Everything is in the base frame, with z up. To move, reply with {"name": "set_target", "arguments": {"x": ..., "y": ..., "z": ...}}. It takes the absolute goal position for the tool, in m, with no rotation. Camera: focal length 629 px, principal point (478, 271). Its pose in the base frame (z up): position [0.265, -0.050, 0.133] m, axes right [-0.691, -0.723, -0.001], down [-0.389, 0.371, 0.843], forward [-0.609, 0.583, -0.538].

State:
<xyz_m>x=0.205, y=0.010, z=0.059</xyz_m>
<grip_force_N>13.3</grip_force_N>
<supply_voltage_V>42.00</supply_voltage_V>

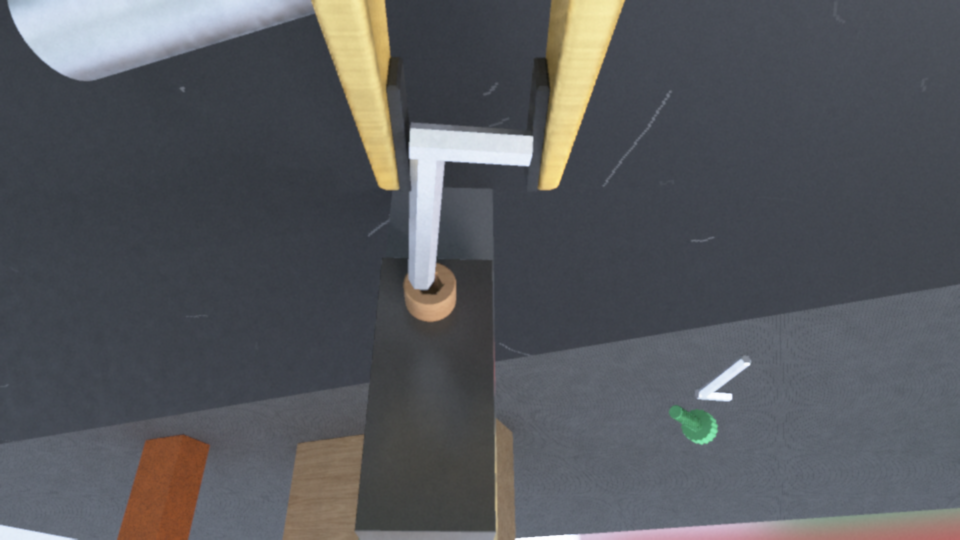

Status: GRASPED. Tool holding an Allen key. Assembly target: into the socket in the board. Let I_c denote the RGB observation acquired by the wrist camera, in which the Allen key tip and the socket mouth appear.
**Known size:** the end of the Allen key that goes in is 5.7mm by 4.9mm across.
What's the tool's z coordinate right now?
0.059 m

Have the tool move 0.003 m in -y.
{"name": "set_target", "arguments": {"x": 0.205, "y": 0.007, "z": 0.059}}
